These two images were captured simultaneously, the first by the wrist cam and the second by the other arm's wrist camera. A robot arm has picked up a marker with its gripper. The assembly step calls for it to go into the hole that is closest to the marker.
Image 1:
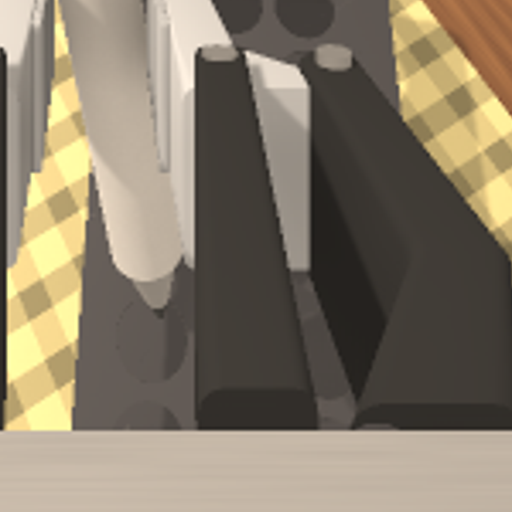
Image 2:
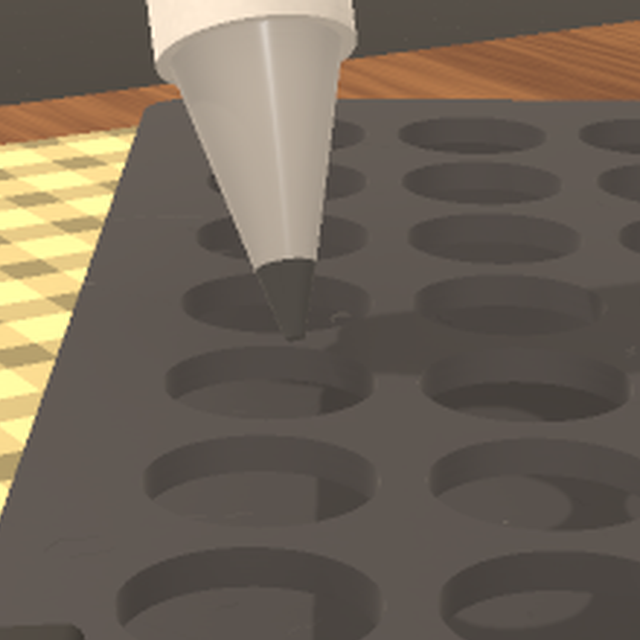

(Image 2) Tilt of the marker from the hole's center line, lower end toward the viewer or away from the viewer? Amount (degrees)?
32 degrees toward
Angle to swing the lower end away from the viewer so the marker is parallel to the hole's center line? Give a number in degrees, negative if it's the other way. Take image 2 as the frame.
32
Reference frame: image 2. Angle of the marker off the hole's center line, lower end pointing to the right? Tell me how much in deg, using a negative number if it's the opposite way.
8
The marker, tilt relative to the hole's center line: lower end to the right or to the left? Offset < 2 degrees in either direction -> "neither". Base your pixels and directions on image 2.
Right
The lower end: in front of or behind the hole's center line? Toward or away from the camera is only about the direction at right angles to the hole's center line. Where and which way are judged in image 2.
Behind
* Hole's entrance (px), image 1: (151, 338)
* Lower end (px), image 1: (160, 315)
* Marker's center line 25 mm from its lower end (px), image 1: (145, 239)
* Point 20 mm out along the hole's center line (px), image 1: (151, 337)
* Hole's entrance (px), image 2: (269, 381)
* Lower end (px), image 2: (295, 338)
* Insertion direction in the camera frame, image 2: [0.00, 0.88, 0.47]
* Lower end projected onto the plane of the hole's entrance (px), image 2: (295, 361)
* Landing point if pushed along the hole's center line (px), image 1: (160, 316)
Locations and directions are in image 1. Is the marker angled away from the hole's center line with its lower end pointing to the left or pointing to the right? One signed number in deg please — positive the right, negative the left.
6
